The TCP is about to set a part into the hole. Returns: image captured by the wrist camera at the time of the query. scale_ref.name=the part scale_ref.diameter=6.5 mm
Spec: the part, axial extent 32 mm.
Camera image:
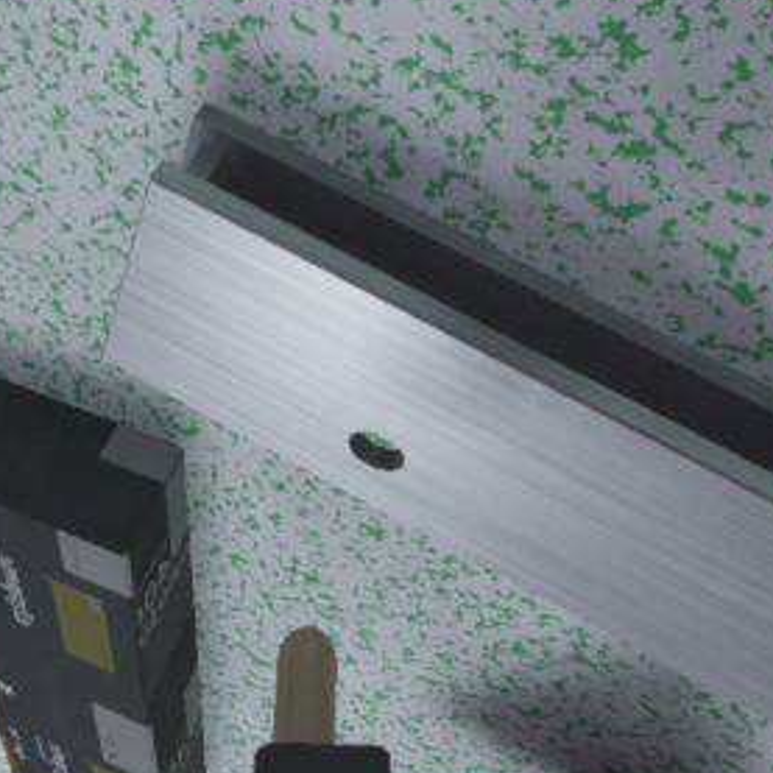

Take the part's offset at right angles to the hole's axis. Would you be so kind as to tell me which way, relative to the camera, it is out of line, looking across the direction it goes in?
Away from the camera
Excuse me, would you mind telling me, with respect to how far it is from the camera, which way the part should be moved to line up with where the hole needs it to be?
Nearer the camera
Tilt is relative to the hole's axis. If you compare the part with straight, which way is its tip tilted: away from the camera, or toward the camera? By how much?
Away from the camera, 11 degrees
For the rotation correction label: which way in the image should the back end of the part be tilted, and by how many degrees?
Left, 18°
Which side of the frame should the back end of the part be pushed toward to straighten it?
Left
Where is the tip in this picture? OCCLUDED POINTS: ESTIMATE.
[308, 631]
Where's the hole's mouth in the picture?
[376, 451]
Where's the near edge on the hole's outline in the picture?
[382, 435]
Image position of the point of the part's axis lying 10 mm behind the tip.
[304, 730]
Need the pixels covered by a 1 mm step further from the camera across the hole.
4.5
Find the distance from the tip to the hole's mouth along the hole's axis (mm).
21 mm
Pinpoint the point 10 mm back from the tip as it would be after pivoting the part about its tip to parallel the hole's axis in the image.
[272, 729]
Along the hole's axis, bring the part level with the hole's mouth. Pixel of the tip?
[370, 460]
